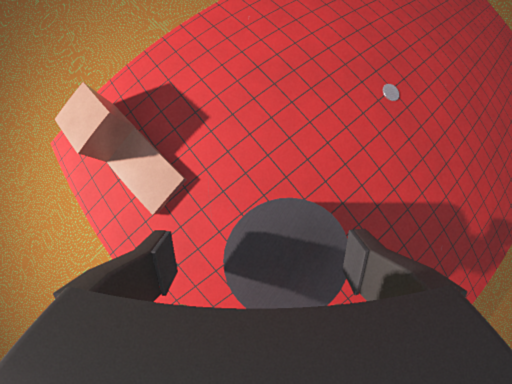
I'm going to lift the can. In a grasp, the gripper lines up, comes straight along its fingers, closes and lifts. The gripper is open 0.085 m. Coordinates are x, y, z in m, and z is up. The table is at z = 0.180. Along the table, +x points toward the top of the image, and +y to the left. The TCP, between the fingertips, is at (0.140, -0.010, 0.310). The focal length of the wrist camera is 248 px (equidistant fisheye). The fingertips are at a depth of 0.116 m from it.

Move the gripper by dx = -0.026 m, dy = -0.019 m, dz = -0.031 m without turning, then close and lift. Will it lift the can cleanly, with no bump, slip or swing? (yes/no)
yes

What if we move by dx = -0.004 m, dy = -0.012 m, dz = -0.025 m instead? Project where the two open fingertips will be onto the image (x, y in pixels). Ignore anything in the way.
(208, 252) and (349, 249)

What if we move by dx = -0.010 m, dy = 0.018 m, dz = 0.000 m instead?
(144, 268) and (310, 272)

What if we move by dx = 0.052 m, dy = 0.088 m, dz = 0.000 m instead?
(55, 157) and (170, 147)

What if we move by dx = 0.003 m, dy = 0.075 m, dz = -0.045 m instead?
(105, 230) and (211, 235)

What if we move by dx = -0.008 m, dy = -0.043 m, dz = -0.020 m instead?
(260, 260) and (396, 253)

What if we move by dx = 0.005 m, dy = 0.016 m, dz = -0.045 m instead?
(175, 232) and (300, 233)

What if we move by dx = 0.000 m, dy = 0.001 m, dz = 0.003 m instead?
(171, 252) and (346, 252)
